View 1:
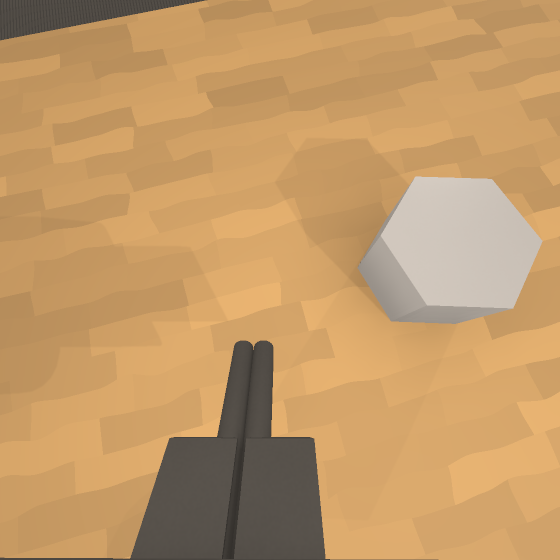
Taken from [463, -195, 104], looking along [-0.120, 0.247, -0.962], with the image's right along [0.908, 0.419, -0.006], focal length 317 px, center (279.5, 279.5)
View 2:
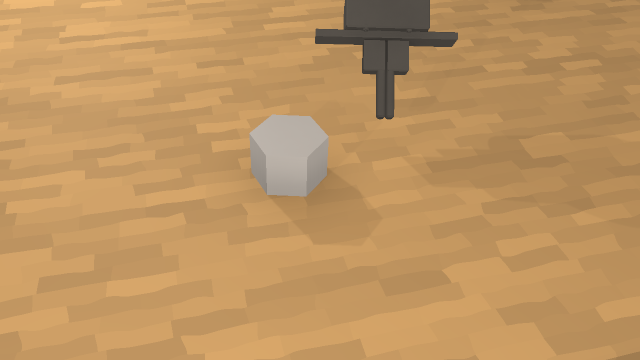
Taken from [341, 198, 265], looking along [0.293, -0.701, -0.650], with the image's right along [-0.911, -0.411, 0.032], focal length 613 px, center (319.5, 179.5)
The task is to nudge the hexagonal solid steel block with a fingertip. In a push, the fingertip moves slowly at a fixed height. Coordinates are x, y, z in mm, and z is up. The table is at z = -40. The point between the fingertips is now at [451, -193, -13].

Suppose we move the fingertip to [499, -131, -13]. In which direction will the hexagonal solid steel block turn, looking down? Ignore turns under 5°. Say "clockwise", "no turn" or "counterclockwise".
no turn
